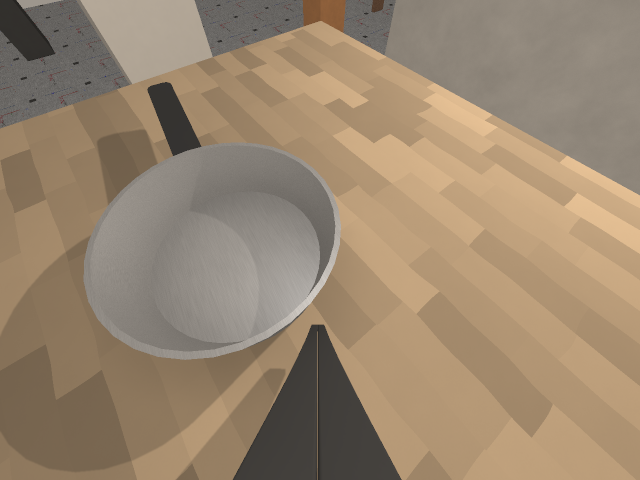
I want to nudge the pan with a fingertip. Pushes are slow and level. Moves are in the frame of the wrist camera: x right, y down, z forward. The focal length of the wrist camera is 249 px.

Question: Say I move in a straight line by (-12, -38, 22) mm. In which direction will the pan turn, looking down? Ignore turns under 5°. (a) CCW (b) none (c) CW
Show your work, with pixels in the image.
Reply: The push goes from (317, 328) to (299, 261).
In the image, it goes mostly up.
The center of mass is at (229, 239).
The push's line passes right of the center of mass.
Pushing up, right of the center of mass, turns it counterclockwise.
Answer: a

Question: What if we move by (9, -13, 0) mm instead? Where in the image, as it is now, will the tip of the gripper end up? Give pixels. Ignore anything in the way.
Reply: (333, 307)

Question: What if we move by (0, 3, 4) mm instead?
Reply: (317, 330)

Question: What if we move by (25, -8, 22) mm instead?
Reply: (354, 304)
